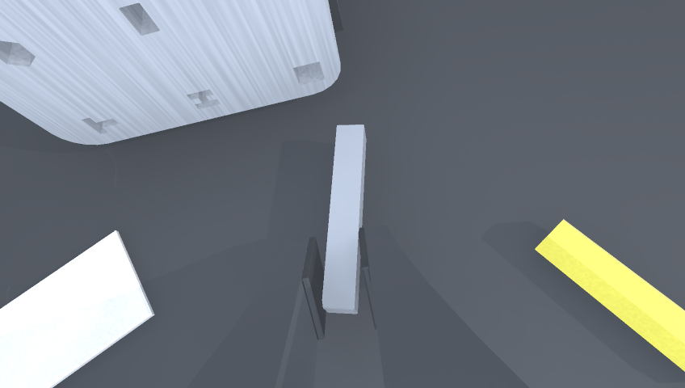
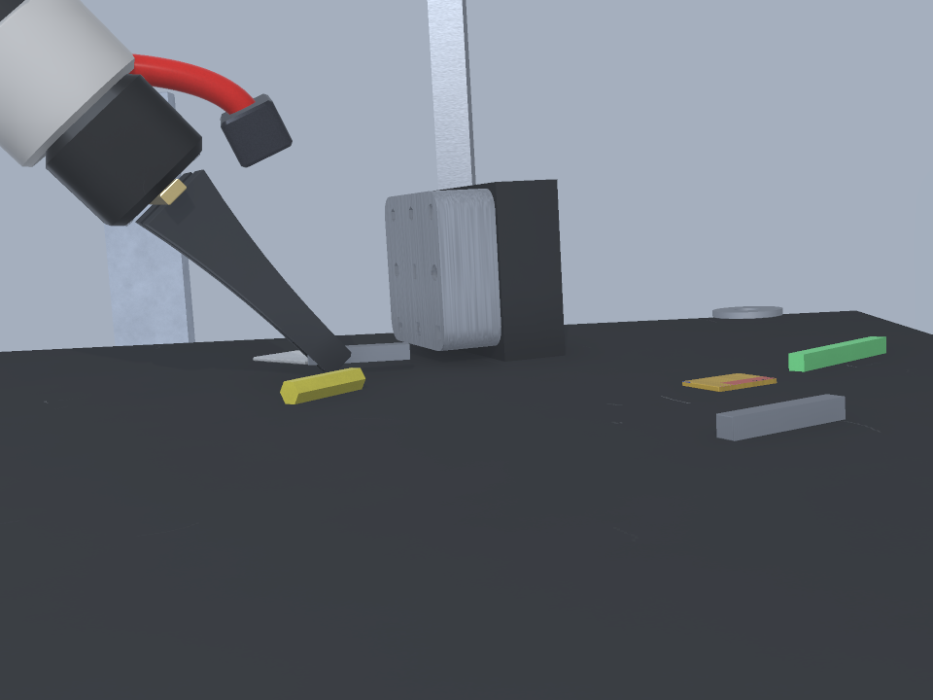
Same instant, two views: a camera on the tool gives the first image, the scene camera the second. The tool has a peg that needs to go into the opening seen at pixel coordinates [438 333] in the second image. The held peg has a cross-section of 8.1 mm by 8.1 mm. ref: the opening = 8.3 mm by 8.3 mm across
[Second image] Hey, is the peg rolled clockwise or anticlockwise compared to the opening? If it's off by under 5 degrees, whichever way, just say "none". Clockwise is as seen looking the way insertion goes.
none
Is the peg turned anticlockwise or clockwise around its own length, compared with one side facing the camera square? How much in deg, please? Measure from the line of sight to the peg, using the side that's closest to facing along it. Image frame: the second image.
Hard to tell from this view: probably between 18 degrees clockwise and 13 degrees anticlockwise. I'd look again from closer, or from another side.
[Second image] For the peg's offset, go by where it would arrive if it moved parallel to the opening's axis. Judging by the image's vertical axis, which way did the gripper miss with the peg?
Down
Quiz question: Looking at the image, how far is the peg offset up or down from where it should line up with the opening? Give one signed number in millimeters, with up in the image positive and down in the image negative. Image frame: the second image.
-8 mm
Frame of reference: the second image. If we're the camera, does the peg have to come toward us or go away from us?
away from us
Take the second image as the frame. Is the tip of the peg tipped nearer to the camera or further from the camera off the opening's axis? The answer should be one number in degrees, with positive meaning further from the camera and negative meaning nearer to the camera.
-12
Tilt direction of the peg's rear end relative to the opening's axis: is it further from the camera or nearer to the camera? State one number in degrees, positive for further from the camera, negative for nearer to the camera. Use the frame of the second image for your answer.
12
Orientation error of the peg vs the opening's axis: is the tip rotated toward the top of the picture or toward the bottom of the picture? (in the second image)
Down
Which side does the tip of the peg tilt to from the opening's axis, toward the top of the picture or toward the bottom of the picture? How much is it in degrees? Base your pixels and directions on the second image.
2 degrees down
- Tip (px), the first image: (351, 131)
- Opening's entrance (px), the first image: (309, 73)
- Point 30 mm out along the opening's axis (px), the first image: (322, 156)
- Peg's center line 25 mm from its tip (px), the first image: (346, 207)
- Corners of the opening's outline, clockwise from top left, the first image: (292, 68), (319, 61), (325, 79), (300, 85)
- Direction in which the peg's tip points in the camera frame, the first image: [0.07, -0.91, 0.40]
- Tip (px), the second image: (409, 350)
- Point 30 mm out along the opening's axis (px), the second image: (384, 338)
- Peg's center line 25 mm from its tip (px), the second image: (361, 353)
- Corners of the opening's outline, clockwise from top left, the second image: (435, 324), (440, 326), (441, 341), (436, 340)
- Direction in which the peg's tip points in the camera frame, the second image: [0.99, -0.06, 0.13]
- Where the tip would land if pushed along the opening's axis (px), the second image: (444, 347)
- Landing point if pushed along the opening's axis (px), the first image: (342, 81)
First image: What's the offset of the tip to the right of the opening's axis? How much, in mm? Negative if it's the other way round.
10
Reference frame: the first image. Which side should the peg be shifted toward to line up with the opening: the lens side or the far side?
the lens side
